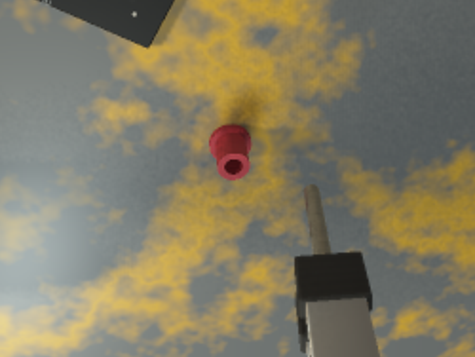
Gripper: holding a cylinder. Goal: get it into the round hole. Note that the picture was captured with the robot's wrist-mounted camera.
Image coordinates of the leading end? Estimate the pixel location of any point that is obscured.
(311,191)
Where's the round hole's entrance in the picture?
(233,166)
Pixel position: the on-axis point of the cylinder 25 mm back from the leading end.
(320,245)
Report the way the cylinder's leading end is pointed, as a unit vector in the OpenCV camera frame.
[-0.08, -0.43, 0.90]
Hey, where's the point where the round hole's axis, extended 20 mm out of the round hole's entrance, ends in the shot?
(239,203)
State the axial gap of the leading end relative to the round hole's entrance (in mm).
27 mm
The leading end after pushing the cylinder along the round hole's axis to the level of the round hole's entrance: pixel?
(296,142)
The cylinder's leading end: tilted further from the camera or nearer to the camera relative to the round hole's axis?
further
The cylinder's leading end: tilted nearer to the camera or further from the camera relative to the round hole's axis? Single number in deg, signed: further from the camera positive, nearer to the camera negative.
3
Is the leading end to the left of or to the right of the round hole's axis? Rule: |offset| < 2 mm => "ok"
right
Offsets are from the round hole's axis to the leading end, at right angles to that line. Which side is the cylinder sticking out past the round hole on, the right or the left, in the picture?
right
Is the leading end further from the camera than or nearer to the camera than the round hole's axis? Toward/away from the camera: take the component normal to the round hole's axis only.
nearer
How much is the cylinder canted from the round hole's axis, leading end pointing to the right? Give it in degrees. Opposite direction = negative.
5
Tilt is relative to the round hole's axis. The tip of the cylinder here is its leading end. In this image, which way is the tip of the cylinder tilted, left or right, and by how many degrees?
Right, 5 degrees
